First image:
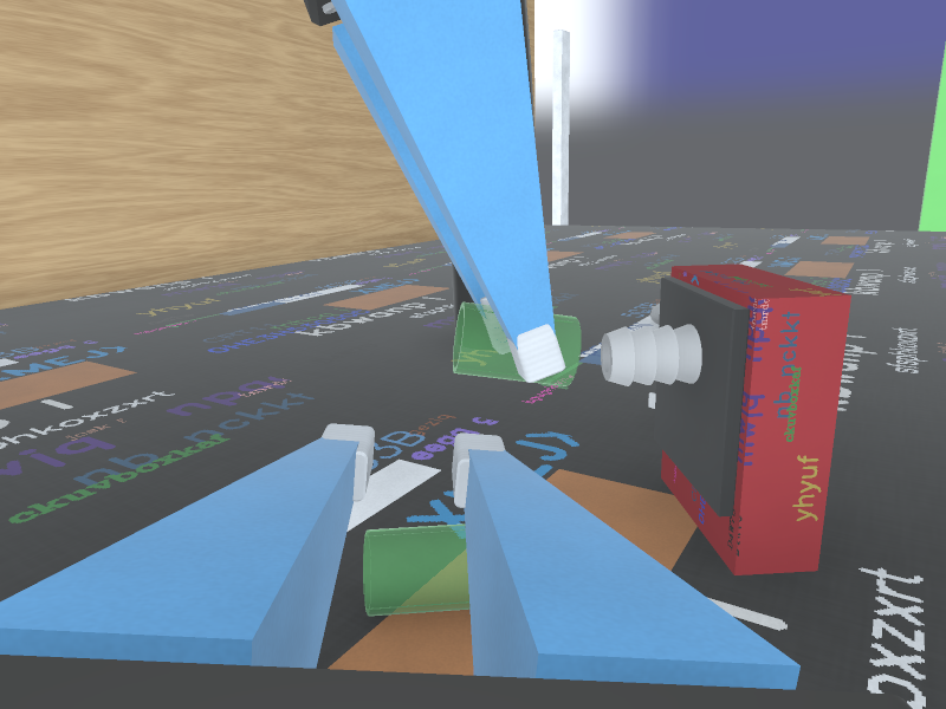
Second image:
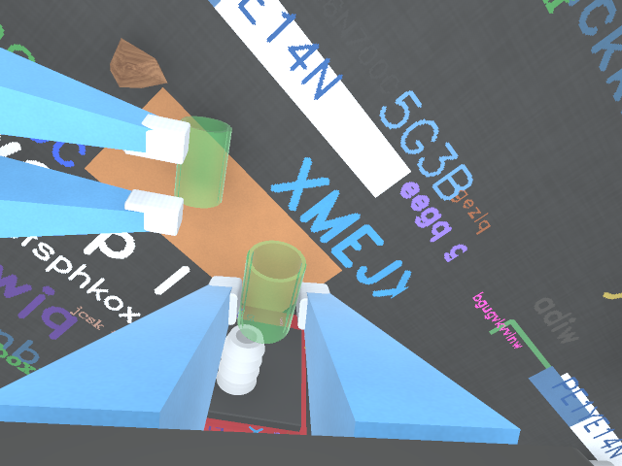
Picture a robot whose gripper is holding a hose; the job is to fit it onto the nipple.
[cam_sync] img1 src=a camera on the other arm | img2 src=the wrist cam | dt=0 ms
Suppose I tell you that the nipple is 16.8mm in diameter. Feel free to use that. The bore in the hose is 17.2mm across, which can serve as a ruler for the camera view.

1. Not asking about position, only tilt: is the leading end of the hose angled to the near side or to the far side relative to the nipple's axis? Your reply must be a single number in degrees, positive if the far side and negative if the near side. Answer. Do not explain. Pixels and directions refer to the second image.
10
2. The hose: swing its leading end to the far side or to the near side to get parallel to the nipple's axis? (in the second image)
Near side
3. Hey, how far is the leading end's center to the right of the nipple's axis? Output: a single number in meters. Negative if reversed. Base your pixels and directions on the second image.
0.0052
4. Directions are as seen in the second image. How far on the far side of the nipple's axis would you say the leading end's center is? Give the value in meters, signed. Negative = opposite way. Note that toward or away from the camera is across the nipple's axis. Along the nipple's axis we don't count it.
-0.0003
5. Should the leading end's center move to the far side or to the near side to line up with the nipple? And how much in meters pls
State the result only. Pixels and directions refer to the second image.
Far side, 0.0003 m
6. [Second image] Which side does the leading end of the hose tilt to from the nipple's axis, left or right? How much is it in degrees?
Right, 2 degrees
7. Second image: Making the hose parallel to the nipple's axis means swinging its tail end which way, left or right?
Right
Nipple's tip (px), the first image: (606, 357)
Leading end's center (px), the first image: (570, 351)
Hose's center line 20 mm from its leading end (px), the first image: (502, 343)
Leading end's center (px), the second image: (264, 322)
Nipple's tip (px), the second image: (246, 336)
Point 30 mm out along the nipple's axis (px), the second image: (261, 274)
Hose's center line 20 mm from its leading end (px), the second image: (271, 286)
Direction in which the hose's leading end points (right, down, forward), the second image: [-0.19, 0.76, 0.62]
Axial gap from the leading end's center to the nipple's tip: 0.0091 m
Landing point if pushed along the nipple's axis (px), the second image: (259, 339)
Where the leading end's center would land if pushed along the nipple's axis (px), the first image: (601, 350)
